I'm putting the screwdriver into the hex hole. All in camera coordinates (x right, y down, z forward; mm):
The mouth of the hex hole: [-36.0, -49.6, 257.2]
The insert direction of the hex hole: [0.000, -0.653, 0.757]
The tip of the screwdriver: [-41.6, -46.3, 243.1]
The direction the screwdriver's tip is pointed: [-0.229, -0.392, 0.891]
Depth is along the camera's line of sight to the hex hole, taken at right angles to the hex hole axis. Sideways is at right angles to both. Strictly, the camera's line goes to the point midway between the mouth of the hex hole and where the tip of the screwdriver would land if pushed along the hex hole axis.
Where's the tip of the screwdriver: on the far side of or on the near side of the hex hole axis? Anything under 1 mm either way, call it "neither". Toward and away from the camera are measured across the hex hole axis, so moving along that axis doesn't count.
Near side

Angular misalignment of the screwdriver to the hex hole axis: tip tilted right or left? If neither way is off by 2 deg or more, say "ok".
Left

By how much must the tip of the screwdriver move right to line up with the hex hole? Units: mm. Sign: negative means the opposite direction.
7.3

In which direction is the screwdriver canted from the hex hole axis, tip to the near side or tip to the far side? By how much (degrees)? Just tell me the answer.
Far side, 20 deg
